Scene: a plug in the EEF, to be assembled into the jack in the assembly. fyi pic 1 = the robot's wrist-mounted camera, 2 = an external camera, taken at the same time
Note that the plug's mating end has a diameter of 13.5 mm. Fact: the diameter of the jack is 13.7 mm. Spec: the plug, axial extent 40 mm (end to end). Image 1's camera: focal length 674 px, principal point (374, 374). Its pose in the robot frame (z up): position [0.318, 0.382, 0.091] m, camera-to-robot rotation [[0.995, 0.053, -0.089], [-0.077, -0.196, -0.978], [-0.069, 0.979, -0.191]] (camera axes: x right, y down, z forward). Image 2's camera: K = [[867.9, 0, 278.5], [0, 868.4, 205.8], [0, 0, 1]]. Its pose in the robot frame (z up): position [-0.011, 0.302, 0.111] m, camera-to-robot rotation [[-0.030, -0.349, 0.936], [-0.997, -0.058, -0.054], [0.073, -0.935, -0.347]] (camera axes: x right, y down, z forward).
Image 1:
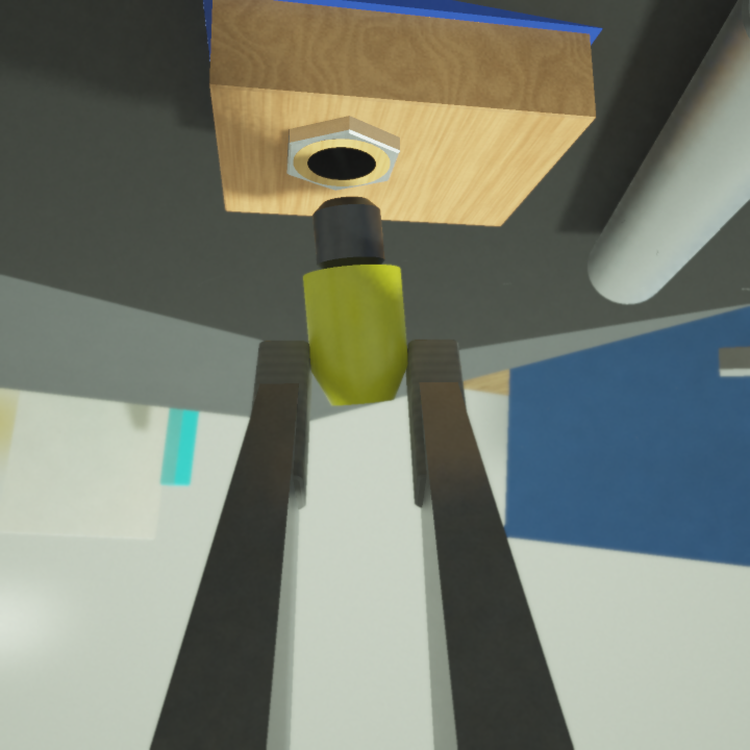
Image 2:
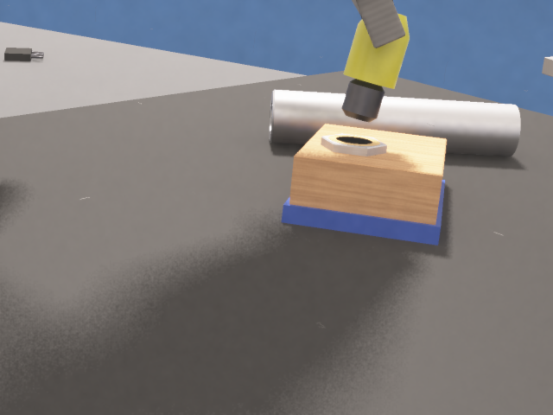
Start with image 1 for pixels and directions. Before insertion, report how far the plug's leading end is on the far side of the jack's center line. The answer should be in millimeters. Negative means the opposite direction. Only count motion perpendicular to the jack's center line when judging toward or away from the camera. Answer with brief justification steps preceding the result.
Image 1: tip at (345, 202), jack at (341, 164)
Image 2: tip at (357, 118), jack at (354, 140)
Let g be the gap along the axis, d the offset away from image 1's camera, and s the offset to the right in image 1
s ≈ 0.7 mm
In image 1 it looks 7.3 mm out along the axis: 0.89 g + 0.46 d = 7.3
In image 2 it looks 0.3 mm across the axis (right is positive): 1.0 d - 0.02 s = 0.3
Solving: g = 8.0 mm, d = 0.3 mm
So: 0.3

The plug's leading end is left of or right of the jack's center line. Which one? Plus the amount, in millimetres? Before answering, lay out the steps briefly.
Tip at (345, 202), jack at (341, 164)
Gap along the axis ≈ 8.1 mm
Pushed straight in, it lands at (345, 165)
Its miss has a component of 3.7 px right
Scale that way ≈ 5.0 px/mm
Offset = 3.7 / 5.0 = 0.7 mm
So: Right, 0.7 mm

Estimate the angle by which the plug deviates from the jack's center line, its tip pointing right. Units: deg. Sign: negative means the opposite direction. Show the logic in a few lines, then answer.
Tip at (345, 202)
30 mm back along its center line: (358, 353)
If it were straight, that would be at (346, 350)
The difference has a component of 12.8 px right
At about 5.15 px/mm, that's 12.8 / 5.15 = 2.5 mm
Its back end leans asin(2.5 / 30) = 5° that way, so its tip points left
So: -5

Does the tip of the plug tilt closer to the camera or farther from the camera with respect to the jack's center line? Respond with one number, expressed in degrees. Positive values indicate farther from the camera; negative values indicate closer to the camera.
-10

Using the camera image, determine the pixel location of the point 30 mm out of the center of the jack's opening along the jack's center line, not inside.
(342, 309)

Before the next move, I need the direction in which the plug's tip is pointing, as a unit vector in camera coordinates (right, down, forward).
[-0.09, -1.00, 0.00]

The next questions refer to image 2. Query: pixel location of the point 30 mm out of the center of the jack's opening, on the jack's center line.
(363, 58)

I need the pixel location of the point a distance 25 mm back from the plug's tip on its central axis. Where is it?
(377, 52)

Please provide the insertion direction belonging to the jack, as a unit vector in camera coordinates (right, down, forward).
[-0.09, 0.96, 0.27]

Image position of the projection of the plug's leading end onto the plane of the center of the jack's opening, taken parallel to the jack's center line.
(355, 140)
